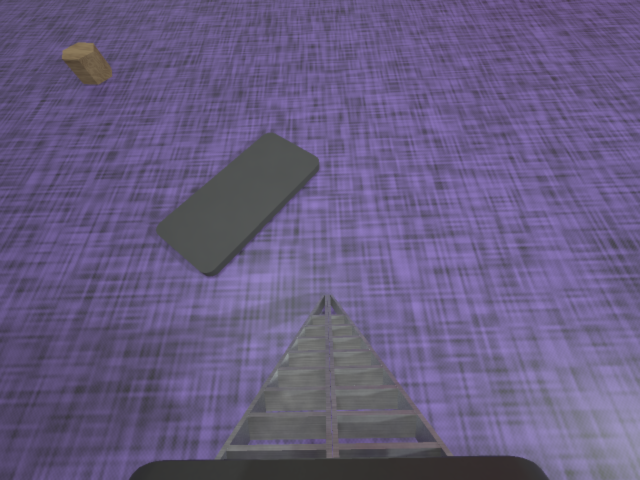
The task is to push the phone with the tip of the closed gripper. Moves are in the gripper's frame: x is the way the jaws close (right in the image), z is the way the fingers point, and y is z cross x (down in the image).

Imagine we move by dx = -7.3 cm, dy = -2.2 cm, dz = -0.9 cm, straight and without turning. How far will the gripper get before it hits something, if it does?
All the way

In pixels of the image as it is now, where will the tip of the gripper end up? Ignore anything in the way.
(213, 277)

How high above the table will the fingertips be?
2.5 cm
